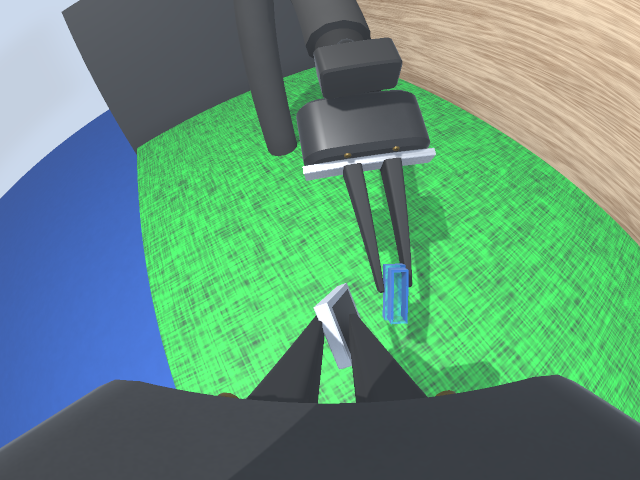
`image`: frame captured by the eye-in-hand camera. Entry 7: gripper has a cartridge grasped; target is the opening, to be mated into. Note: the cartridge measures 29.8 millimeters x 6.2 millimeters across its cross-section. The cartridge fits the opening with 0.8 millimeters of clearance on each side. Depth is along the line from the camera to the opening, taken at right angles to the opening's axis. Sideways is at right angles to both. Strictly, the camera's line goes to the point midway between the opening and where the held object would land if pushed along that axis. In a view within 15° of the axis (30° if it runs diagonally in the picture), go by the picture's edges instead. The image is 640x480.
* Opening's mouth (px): (399, 297)
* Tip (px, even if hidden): (351, 307)
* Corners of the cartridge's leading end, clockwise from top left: (338, 286), (346, 283), (363, 327), (355, 329)
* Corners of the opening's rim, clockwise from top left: (394, 272), (406, 272), (405, 321), (393, 322)
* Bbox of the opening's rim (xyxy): [393, 272, 406, 322]
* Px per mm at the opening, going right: 1.6
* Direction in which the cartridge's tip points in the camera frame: [0.24, -0.01, 0.97]
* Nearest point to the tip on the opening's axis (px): (401, 298)
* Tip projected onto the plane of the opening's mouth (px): (350, 305)

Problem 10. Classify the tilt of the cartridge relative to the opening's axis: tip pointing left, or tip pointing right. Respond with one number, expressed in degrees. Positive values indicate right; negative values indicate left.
9

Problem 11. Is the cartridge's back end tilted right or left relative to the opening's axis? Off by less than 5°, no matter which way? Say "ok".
Left

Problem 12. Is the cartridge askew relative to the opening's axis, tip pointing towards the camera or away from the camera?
Away

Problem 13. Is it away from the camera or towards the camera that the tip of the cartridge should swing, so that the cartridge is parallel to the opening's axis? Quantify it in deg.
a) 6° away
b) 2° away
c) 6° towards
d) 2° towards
c

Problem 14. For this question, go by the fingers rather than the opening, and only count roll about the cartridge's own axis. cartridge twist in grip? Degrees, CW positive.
-21°

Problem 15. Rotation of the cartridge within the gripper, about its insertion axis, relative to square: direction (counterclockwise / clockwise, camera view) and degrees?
counterclockwise, 21°

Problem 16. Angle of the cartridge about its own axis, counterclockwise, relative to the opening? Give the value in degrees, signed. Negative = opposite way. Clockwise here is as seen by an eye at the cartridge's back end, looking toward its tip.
21

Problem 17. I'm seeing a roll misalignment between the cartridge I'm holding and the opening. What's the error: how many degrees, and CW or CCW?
21° CCW

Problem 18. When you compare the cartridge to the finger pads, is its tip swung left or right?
Right
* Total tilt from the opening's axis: 11°
